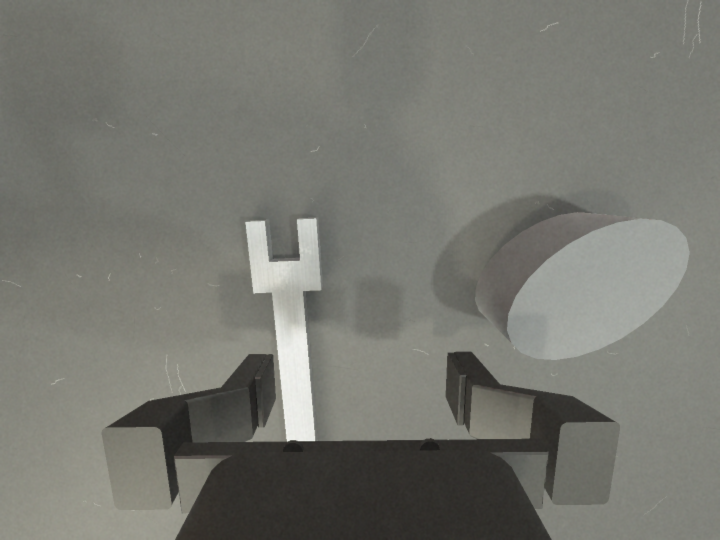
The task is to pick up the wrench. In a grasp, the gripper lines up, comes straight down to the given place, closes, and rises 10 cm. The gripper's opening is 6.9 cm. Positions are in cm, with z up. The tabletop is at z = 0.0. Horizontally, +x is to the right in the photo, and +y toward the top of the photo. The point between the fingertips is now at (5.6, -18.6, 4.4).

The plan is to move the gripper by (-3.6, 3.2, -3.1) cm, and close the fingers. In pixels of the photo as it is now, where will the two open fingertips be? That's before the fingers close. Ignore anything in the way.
(209, 280) and (357, 278)

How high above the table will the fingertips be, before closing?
1.3 cm

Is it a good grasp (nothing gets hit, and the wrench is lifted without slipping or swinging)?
No.
